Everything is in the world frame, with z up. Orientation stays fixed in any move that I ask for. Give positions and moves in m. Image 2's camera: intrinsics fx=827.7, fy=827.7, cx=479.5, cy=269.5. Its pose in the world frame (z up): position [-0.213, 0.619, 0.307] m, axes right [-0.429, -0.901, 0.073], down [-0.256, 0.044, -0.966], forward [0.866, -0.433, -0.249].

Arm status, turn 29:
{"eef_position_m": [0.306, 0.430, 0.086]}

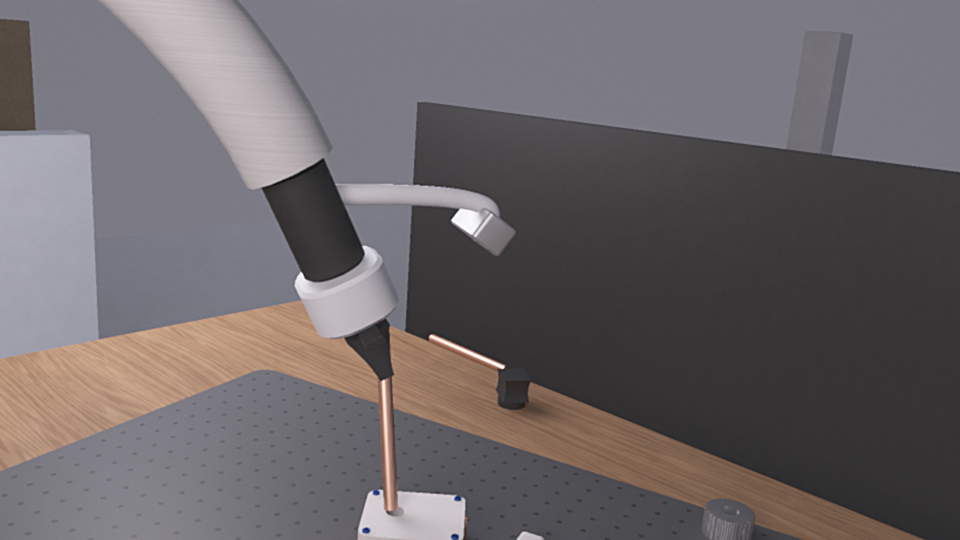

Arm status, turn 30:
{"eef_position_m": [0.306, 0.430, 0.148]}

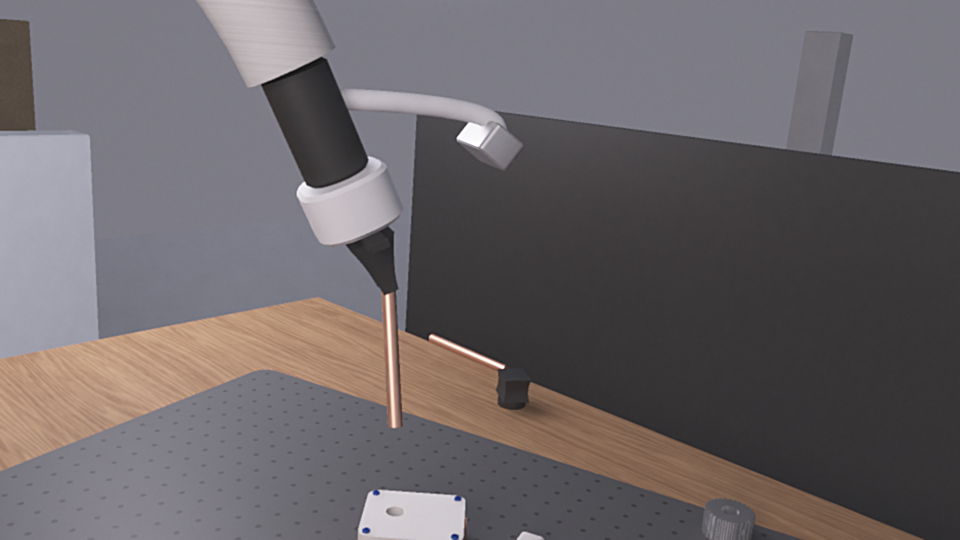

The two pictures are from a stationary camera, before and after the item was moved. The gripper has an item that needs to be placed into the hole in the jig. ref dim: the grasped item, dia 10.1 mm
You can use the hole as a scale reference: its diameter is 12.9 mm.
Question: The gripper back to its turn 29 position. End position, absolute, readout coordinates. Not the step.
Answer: [0.306, 0.430, 0.086]
